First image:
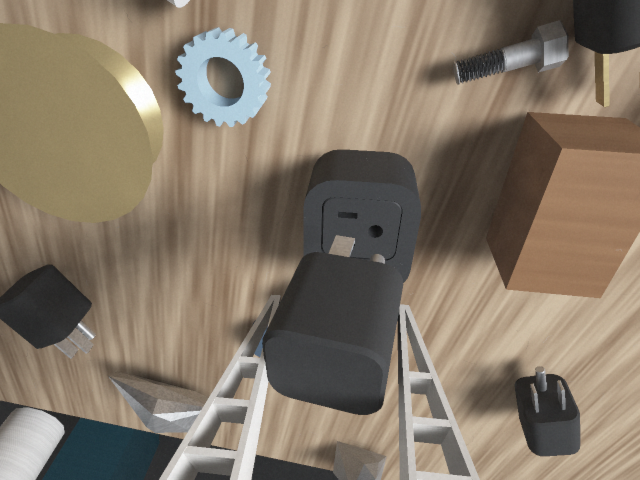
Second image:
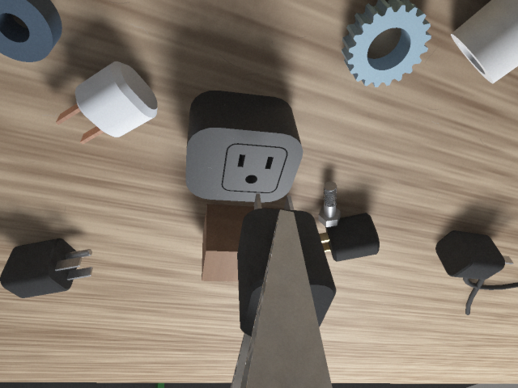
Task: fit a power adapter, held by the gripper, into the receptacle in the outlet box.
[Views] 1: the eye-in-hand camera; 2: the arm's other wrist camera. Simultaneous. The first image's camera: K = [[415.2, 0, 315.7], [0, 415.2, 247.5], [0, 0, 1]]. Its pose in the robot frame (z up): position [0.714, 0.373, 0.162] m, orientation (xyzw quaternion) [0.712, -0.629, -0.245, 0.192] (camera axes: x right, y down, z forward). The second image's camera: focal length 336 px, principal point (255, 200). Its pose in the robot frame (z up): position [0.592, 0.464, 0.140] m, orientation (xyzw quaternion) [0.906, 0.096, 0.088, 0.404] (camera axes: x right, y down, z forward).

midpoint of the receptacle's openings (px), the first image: (360, 230)
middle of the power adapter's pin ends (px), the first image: (360, 255)
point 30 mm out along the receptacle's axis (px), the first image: (357, 280)
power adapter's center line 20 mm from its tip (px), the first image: (347, 296)
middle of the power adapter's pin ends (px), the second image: (269, 209)
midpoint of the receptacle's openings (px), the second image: (253, 170)
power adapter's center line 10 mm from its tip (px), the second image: (272, 226)
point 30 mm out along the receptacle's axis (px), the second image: (259, 221)
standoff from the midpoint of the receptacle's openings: 23 mm
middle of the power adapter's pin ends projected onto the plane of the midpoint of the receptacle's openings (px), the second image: (264, 171)
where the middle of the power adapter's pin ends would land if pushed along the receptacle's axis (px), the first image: (361, 218)
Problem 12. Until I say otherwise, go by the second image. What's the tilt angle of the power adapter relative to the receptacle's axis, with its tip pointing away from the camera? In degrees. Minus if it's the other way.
+10
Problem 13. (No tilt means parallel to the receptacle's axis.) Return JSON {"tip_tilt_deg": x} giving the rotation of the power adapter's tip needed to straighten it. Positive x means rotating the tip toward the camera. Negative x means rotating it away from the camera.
{"tip_tilt_deg": 10}
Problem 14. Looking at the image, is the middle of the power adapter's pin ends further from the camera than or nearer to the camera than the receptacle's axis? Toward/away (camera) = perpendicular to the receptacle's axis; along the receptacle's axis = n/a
further
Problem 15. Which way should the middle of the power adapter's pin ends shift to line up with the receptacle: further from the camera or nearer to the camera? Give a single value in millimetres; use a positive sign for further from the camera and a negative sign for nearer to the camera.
-2
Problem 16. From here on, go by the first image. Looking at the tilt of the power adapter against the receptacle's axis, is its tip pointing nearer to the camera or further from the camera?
nearer
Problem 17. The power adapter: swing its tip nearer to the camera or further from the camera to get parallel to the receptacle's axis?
further
